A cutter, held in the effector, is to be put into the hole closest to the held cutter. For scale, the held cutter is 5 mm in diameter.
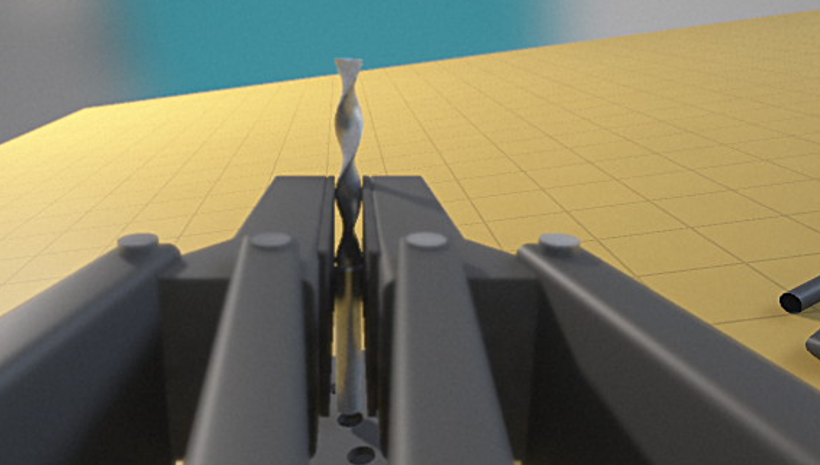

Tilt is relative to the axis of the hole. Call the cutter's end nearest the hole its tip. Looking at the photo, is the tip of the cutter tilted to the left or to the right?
To the left.
